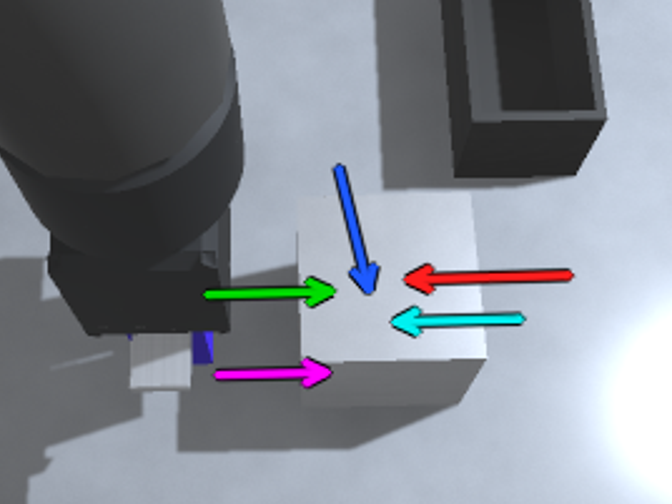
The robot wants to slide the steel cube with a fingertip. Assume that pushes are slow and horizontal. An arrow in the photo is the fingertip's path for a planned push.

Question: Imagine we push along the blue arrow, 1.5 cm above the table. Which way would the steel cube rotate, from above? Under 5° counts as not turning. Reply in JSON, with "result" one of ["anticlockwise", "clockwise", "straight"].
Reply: {"result": "straight"}
